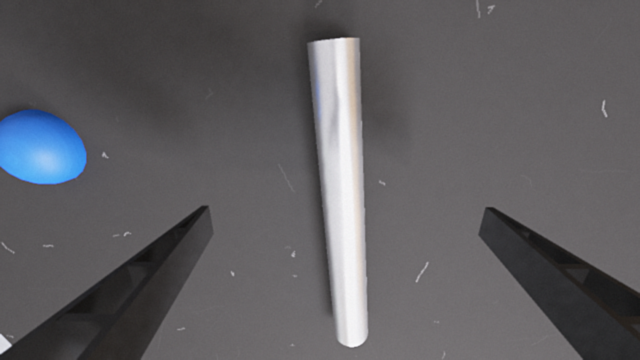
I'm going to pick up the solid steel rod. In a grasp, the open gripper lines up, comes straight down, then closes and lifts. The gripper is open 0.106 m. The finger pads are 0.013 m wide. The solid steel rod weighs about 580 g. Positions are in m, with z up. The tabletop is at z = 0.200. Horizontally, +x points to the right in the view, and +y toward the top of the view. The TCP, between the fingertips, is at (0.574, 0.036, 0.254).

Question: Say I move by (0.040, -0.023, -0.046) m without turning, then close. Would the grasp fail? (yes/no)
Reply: no

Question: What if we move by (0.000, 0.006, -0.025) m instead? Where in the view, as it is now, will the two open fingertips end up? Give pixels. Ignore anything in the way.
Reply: (228, 180) and (456, 181)
